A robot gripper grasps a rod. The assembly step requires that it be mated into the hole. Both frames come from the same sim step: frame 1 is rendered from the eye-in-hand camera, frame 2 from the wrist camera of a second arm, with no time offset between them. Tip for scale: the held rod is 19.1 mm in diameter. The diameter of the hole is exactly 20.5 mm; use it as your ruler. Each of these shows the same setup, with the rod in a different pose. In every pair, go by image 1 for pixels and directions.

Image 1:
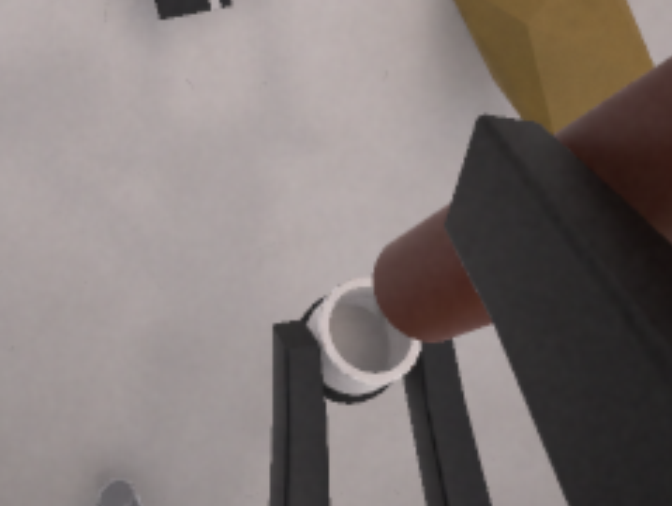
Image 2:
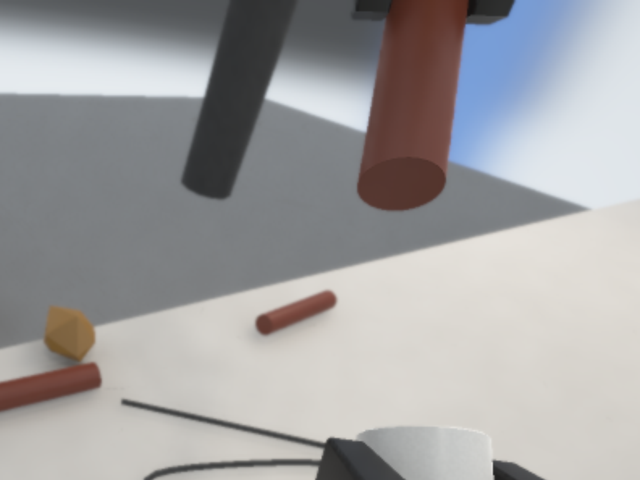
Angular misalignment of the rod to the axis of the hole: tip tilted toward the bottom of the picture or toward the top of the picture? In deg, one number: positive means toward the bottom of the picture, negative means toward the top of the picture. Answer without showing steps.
-1
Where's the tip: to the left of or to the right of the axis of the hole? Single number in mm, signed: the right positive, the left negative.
-4.7
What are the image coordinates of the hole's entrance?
(370, 328)
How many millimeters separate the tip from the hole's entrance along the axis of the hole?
60.1 mm

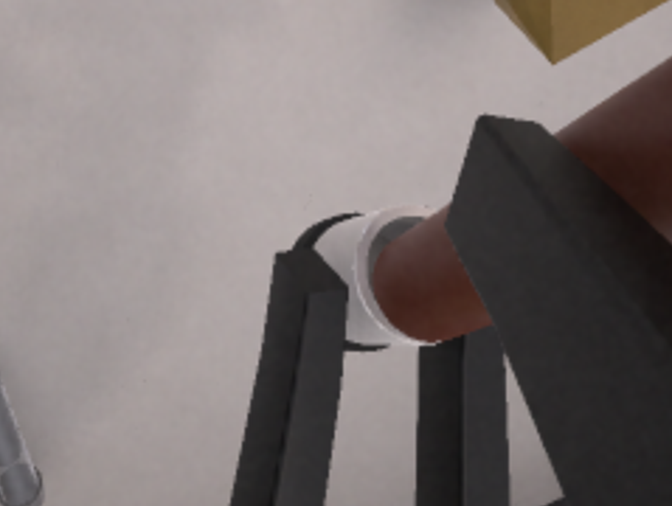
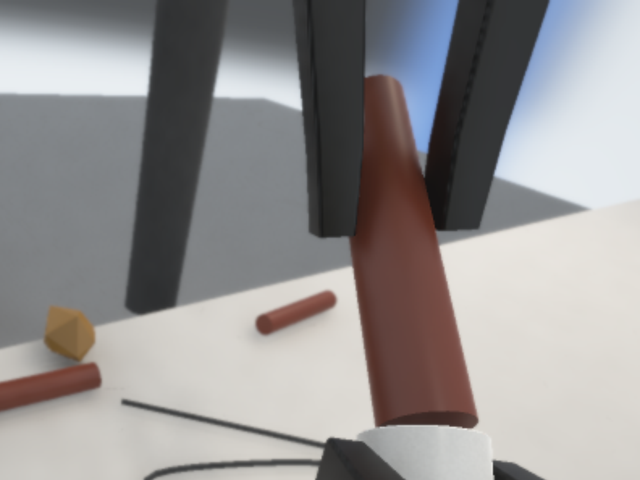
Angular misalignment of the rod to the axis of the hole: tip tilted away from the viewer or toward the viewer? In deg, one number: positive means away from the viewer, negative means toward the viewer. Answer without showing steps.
3
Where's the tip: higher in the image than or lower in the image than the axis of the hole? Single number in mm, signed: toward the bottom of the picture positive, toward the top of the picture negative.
2.7
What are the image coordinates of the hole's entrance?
(418, 272)
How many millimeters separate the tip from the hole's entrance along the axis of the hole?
1.7 mm

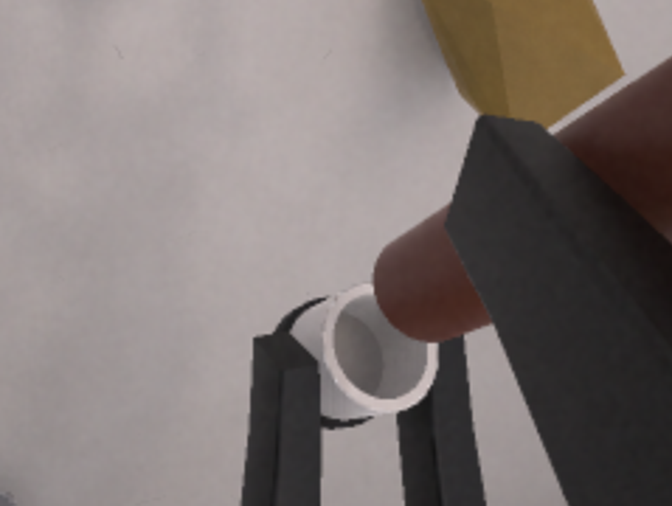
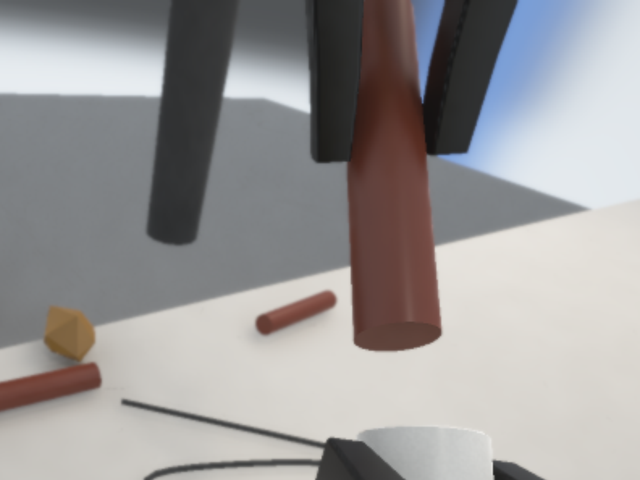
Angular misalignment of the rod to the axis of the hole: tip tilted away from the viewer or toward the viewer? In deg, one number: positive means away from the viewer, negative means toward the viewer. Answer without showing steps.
2
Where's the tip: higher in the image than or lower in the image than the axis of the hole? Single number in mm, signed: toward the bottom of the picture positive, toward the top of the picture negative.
-6.7
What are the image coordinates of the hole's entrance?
(380, 344)
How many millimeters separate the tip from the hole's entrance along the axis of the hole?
25.2 mm

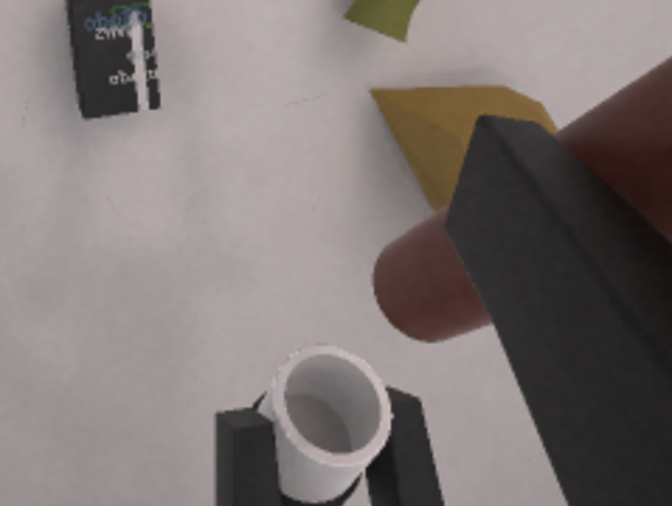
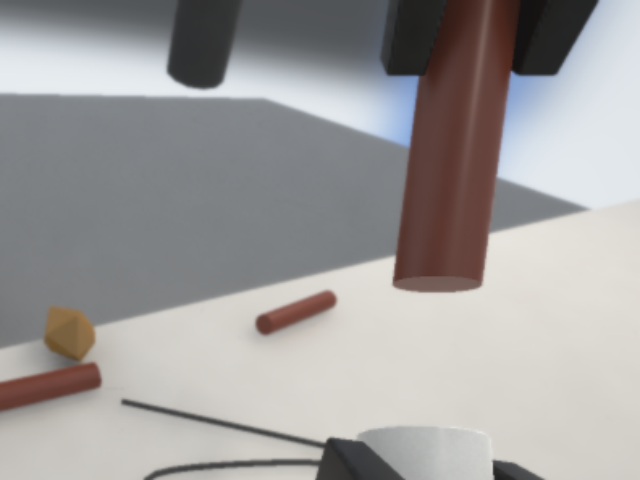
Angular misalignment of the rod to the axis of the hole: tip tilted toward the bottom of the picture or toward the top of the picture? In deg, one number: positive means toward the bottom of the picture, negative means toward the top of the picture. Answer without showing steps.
-17
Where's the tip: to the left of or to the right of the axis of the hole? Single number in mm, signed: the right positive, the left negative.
6.7
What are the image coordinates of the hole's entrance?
(332, 402)
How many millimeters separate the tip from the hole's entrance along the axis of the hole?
39.3 mm
